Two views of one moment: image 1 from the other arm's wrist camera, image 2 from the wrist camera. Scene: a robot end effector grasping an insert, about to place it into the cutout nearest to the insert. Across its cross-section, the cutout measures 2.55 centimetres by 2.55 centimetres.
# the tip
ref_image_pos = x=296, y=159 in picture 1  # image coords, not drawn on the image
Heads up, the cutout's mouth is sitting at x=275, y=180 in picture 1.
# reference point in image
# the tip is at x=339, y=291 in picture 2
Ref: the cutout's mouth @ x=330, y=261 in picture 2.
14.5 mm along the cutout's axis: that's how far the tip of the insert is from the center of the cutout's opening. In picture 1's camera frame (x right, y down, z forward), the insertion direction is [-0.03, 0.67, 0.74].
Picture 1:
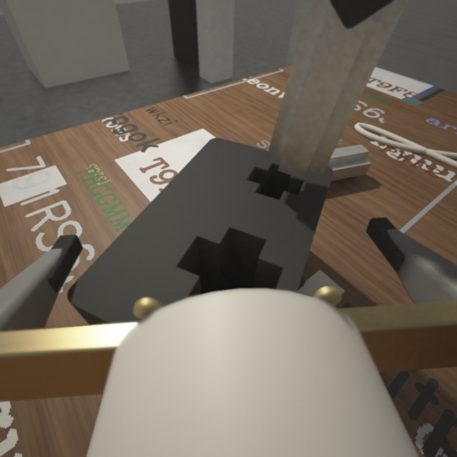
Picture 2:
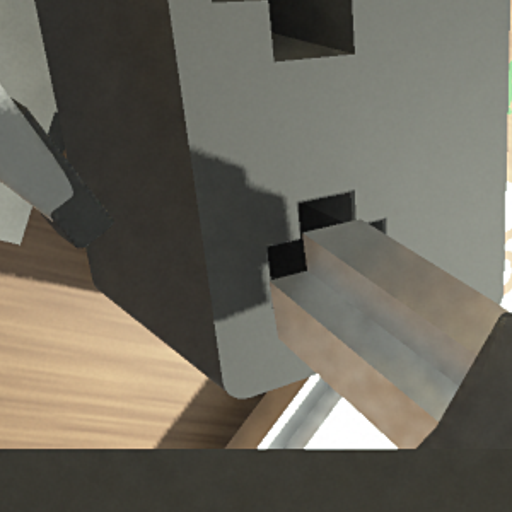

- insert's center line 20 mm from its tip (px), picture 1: x=312, y=116
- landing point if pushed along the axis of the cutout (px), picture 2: x=297, y=267

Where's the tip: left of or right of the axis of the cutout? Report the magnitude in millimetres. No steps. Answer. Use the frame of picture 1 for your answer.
7.1 mm right

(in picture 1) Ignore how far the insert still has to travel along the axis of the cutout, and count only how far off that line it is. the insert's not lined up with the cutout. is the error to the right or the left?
to the right
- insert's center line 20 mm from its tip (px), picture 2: x=395, y=333
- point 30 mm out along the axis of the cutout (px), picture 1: x=287, y=121
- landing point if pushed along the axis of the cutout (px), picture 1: x=290, y=184

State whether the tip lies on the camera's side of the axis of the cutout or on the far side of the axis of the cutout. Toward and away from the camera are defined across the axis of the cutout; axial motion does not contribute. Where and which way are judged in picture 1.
camera's side

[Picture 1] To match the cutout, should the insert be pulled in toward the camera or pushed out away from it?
Pushed out

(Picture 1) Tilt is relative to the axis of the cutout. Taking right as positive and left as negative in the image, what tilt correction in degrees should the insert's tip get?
6°

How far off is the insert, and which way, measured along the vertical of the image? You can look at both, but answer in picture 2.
4.1 mm toward the bottom

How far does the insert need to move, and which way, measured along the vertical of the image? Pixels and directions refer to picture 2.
4.1 mm toward the top
